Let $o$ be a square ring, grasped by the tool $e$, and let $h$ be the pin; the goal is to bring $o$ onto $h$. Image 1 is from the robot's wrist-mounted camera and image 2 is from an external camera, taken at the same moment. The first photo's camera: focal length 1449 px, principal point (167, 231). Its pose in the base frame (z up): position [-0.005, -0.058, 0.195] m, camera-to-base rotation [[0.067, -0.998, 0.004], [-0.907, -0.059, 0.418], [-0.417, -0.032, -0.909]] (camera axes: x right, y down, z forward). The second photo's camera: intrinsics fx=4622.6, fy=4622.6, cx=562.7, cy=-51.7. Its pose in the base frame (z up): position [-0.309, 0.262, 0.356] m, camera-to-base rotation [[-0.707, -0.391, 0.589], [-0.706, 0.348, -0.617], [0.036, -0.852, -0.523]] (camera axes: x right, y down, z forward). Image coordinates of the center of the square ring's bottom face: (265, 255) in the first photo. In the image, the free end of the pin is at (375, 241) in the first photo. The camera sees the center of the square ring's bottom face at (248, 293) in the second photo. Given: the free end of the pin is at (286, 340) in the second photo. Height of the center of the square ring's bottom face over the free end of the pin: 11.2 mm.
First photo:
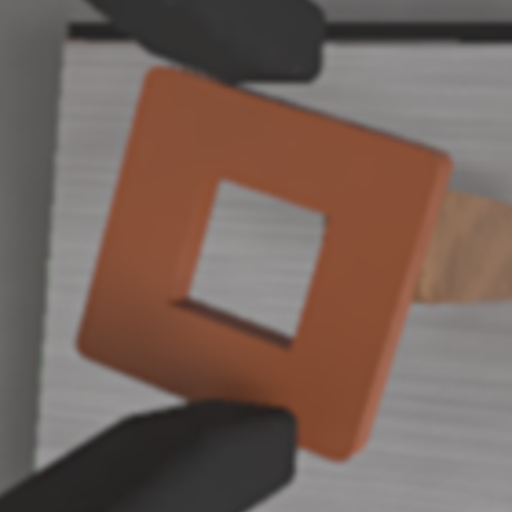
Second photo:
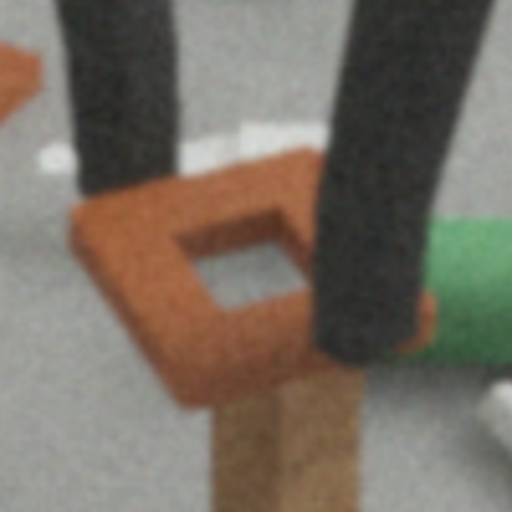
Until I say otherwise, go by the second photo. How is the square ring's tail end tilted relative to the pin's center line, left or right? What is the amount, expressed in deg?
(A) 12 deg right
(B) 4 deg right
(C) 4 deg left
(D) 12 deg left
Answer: B
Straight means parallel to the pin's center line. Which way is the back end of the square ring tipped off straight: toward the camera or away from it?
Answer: The back end is tipped toward the camera.
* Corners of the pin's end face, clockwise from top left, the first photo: (331, 190), (426, 195), (420, 294), (324, 287)
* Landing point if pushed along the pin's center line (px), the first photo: (303, 257)
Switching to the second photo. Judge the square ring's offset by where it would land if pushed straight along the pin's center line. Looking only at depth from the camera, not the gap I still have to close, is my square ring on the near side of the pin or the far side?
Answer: It's on the near side.
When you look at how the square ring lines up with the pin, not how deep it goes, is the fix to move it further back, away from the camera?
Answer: Yes
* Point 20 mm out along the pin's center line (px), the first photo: (311, 236)
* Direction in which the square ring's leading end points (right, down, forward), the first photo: [0.43, -0.08, 0.90]
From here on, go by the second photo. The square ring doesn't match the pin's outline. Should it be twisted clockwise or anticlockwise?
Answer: anticlockwise
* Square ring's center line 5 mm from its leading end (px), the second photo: (251, 258)
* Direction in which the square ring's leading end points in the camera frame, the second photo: [-0.11, 0.80, 0.59]
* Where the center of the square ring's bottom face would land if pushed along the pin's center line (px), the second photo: (248, 376)
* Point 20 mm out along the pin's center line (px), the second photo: (287, 191)
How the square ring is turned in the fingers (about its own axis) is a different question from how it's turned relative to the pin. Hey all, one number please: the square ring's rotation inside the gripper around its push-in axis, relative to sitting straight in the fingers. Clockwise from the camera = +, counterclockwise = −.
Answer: 15°
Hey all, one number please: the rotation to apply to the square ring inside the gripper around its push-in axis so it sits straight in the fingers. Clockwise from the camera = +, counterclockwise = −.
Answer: -15°
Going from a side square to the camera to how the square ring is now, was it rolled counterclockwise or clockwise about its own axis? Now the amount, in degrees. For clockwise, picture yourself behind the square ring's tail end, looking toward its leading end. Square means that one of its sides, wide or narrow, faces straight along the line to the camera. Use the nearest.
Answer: Counterclockwise, 30 deg
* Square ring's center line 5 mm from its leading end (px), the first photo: (246, 261)
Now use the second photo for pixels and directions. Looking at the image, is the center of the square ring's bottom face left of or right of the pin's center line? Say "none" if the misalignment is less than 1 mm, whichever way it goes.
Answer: Left
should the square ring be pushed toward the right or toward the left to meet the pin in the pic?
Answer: toward the right
